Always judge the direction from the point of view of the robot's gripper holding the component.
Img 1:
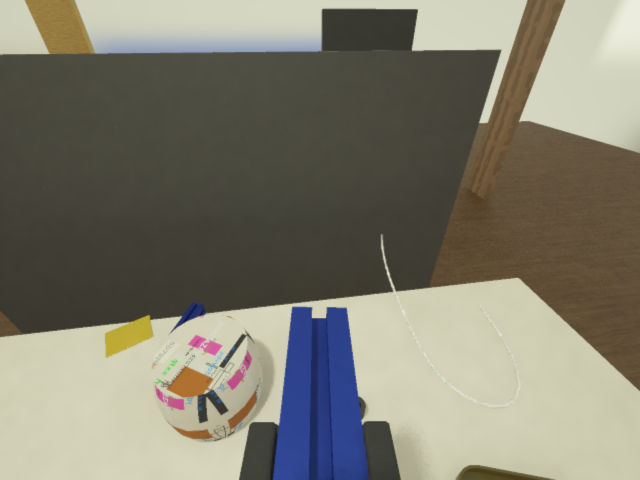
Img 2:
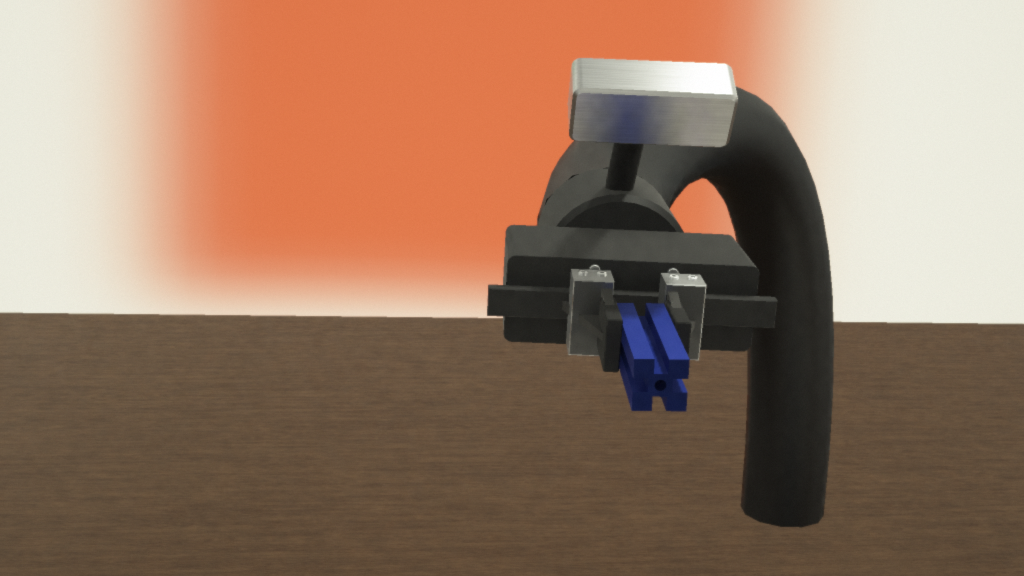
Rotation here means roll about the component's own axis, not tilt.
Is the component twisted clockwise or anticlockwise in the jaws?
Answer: Clockwise

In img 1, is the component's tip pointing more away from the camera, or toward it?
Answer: Away
